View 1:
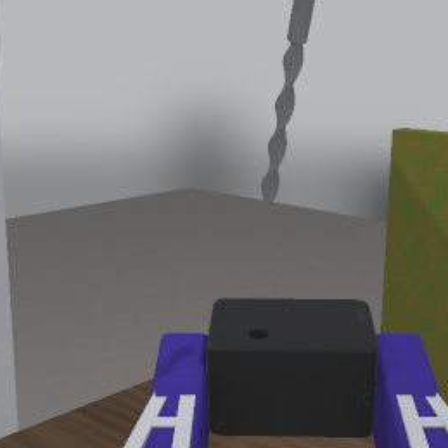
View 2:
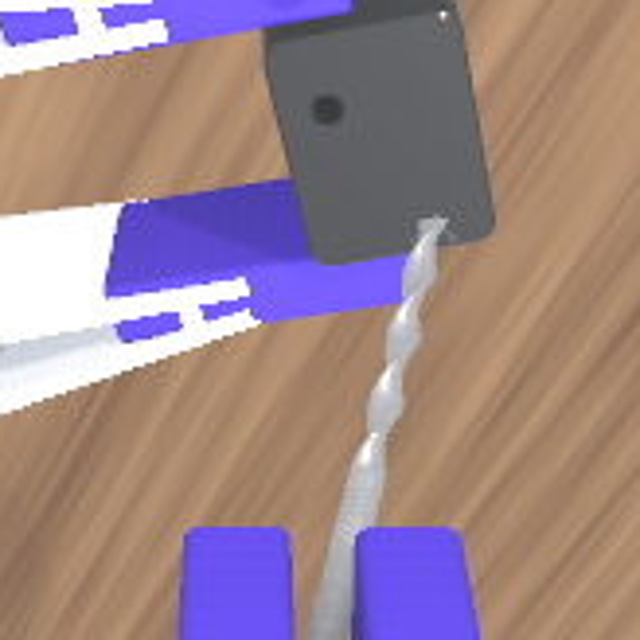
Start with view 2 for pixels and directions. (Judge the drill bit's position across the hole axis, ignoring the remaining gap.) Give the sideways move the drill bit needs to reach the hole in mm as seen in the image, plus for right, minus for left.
-10.1 mm
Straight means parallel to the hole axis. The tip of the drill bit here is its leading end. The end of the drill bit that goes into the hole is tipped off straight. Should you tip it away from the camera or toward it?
away
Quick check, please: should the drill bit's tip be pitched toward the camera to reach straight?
No
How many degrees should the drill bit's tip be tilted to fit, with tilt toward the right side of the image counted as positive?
-16°
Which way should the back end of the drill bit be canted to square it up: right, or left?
It should be canted right.
